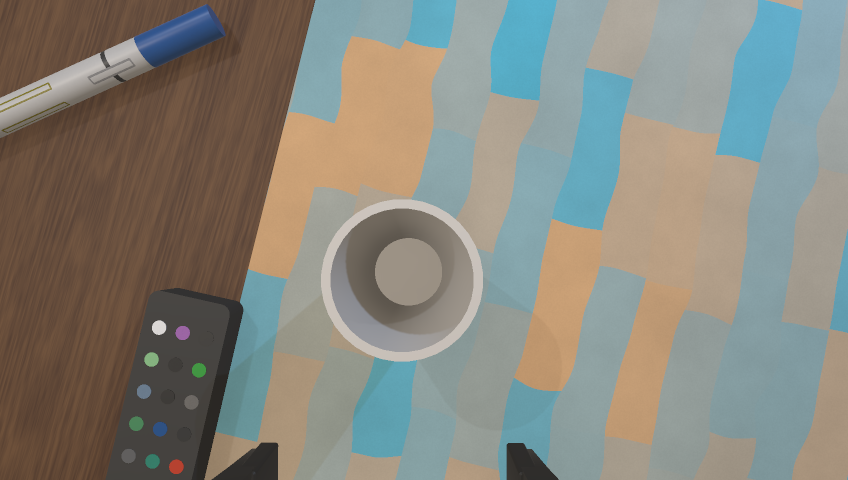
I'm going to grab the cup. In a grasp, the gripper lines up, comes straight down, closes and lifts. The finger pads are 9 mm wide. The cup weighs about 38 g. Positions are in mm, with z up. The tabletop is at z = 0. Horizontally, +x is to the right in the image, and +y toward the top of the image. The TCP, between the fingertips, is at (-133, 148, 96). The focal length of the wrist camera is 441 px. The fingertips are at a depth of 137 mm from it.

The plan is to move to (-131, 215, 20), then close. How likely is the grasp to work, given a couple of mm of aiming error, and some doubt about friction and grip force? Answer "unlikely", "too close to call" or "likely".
likely

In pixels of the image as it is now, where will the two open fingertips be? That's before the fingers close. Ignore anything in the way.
(336, 248) and (482, 248)

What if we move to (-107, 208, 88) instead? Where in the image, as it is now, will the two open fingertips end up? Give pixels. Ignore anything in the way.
(367, 267) and (580, 267)
